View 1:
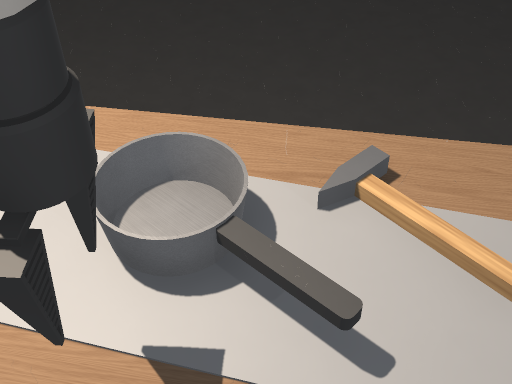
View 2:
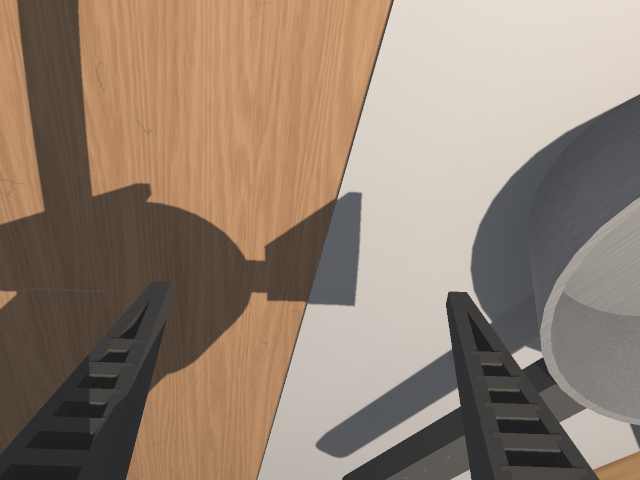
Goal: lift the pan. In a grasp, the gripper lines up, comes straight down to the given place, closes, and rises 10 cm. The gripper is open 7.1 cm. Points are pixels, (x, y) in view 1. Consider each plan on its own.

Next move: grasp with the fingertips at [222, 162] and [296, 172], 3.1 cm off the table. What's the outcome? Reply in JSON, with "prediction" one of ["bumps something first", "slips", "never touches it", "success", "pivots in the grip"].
{"prediction": "bumps something first"}

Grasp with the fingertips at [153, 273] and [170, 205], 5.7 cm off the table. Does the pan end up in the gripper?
No.
